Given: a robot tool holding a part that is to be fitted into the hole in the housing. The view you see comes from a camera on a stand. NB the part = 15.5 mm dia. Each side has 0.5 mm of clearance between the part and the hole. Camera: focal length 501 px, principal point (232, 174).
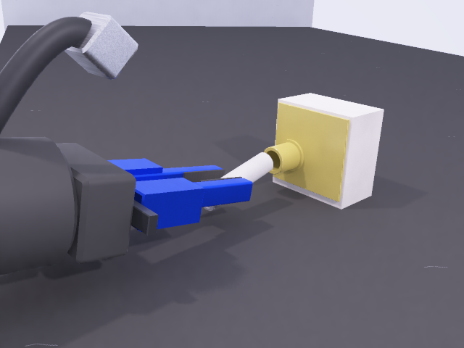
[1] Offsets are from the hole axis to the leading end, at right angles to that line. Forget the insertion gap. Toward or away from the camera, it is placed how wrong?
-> Too much toward the camera
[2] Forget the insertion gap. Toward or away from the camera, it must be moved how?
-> Away from the camera
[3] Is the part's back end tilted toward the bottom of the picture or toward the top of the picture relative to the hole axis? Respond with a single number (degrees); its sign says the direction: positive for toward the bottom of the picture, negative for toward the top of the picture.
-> 12.5
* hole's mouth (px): (272, 160)
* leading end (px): (265, 161)
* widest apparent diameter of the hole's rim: 21 px
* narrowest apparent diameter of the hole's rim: 15 px
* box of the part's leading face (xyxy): [257, 152, 273, 171]
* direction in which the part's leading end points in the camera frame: [0.67, -0.43, 0.60]
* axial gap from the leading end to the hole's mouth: 0.0121 m
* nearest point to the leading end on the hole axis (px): (261, 164)
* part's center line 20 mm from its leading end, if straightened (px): (246, 167)
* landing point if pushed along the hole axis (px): (276, 158)
